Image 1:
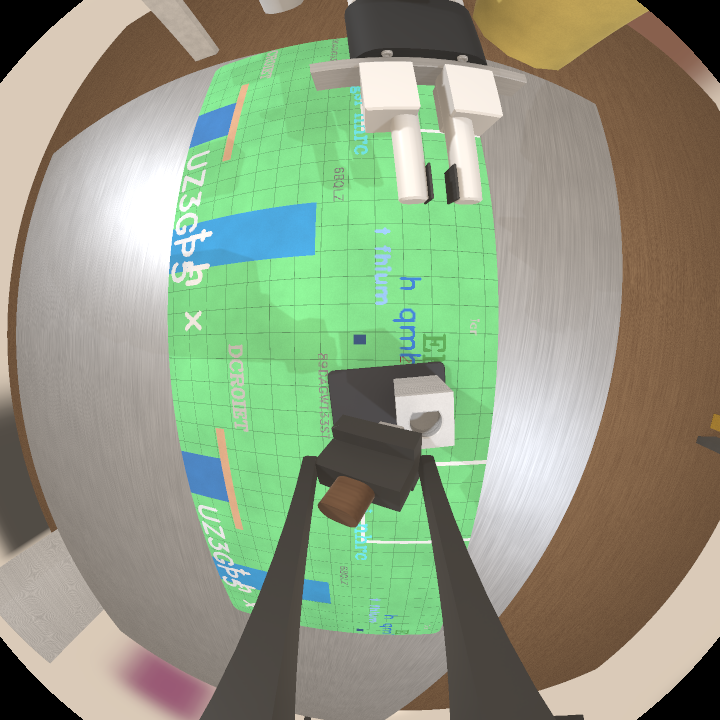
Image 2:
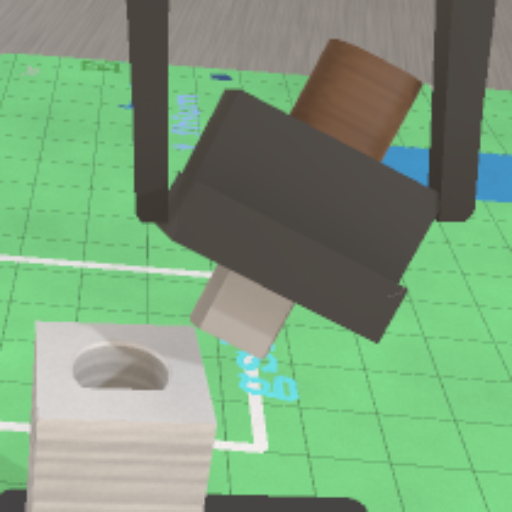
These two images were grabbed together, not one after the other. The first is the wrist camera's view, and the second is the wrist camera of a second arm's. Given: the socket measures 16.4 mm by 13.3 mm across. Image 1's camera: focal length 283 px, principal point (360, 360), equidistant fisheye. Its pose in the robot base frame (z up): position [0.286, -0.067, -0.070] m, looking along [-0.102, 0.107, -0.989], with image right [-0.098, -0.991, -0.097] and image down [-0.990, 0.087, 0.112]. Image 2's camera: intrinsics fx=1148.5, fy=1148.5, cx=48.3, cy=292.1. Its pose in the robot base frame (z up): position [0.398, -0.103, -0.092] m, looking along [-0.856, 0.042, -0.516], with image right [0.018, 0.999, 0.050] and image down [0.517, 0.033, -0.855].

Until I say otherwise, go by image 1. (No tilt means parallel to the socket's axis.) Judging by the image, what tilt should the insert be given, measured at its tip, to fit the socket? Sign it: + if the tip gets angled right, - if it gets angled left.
-27°
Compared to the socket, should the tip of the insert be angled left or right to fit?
Left.
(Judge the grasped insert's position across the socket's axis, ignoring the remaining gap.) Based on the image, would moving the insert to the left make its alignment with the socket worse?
Yes
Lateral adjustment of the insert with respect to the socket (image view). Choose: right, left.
Right
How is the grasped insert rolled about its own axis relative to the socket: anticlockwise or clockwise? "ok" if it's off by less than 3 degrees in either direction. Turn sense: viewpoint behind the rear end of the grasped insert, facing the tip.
clockwise
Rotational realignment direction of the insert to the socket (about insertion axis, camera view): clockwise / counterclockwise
counterclockwise
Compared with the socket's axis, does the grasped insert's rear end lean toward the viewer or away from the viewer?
away
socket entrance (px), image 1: (426, 422)
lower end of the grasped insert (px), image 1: (392, 430)
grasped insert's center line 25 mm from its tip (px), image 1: (368, 467)
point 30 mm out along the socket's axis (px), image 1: (435, 446)
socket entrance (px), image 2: (120, 369)
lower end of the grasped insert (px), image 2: (226, 339)
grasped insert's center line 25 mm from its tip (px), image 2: (297, 206)
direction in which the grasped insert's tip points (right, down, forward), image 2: [-0.45, 0.88, 0.14]
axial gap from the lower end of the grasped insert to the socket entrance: 7 mm
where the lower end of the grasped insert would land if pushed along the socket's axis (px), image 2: (220, 372)
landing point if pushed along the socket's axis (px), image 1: (391, 425)
